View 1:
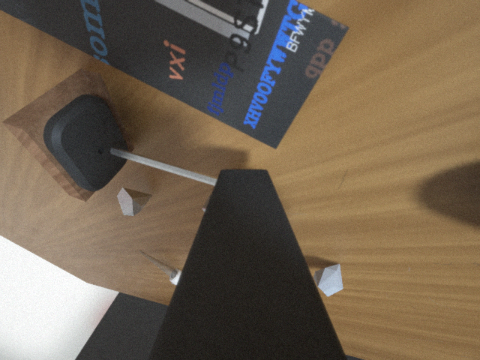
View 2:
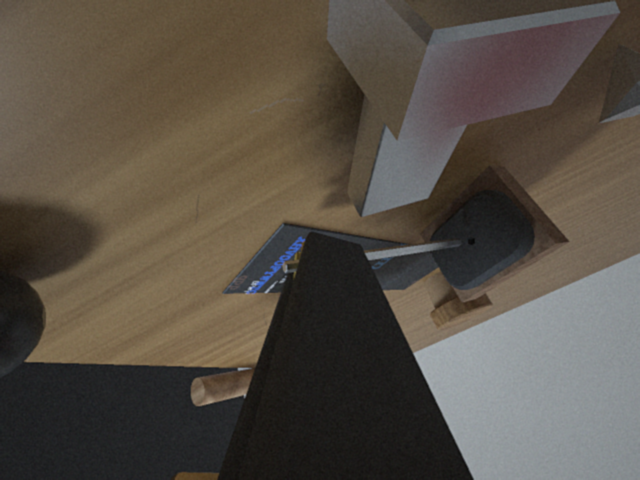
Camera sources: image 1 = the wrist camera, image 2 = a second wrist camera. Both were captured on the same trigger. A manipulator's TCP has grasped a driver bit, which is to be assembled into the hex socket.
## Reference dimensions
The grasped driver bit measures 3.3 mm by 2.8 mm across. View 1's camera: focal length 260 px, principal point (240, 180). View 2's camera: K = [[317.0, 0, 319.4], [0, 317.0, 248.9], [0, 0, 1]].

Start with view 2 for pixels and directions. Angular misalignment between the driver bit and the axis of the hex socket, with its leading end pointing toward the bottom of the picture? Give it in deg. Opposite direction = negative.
-1
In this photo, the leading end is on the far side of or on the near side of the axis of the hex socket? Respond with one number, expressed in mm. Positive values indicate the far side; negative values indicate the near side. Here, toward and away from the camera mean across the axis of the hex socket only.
2
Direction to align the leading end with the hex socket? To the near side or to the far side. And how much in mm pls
Near side, 2 mm
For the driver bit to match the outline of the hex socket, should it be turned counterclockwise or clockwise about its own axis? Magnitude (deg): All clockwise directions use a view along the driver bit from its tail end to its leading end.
Hard to tell from this view: probably between 26° clockwise and 5° counterclockwise. A closer look or another angle would help.
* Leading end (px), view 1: (112, 150)
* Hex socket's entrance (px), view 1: (101, 150)
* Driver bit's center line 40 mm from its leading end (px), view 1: (195, 175)
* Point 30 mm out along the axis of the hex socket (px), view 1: (160, 170)
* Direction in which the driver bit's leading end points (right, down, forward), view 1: [-0.93, -0.27, 0.27]
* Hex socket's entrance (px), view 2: (471, 241)
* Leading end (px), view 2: (458, 242)
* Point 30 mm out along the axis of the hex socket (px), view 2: (418, 246)
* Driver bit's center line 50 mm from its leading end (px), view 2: (352, 257)
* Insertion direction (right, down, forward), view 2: [0.86, -0.08, 0.51]
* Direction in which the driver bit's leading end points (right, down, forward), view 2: [0.87, -0.11, 0.48]
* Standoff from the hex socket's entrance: 6 mm
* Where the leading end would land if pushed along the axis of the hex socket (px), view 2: (467, 241)
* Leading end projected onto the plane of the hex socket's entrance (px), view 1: (101, 146)
